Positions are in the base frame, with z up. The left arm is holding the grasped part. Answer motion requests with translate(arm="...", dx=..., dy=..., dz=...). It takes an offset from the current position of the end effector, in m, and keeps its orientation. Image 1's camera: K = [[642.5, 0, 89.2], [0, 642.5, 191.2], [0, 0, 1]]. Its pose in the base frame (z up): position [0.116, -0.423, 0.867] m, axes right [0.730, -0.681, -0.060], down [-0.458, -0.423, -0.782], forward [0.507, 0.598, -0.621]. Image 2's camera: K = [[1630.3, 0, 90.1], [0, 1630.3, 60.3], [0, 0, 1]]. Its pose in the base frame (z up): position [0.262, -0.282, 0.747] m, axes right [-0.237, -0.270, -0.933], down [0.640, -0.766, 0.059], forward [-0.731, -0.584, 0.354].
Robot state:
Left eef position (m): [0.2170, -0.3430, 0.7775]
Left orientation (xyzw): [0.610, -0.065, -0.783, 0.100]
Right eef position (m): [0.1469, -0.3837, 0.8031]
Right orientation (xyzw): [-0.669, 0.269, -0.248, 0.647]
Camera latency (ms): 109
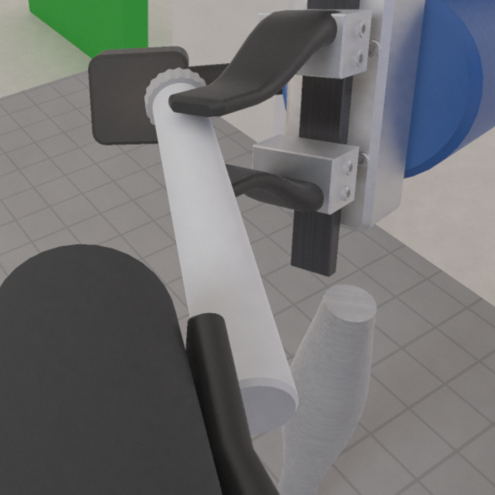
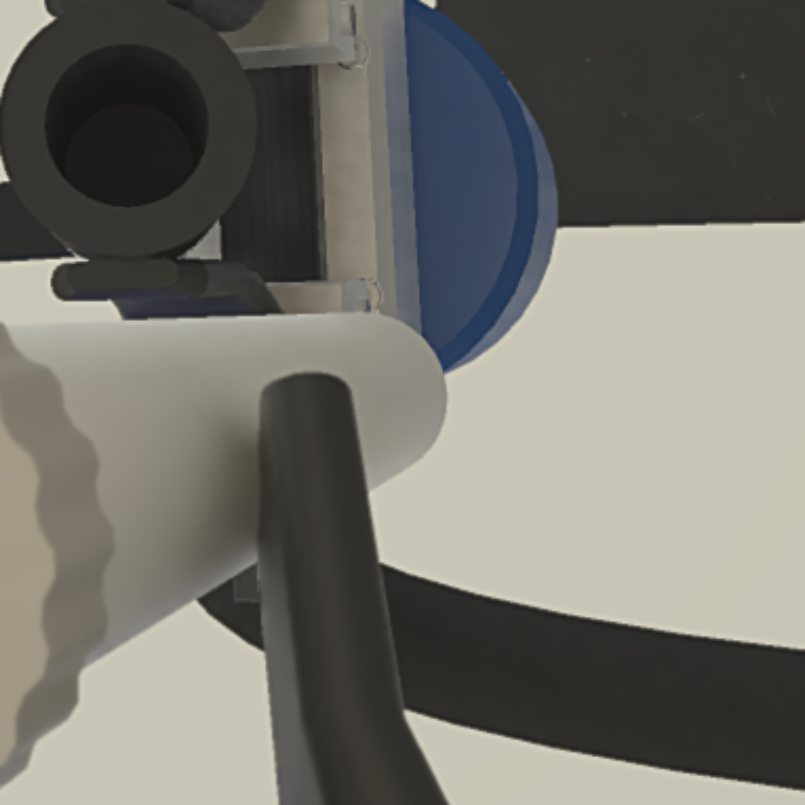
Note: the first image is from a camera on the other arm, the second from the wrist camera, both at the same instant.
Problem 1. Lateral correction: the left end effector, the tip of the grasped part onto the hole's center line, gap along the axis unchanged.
translate(arm="left", dx=-0.0140, dy=0.0219, dz=0.0199)
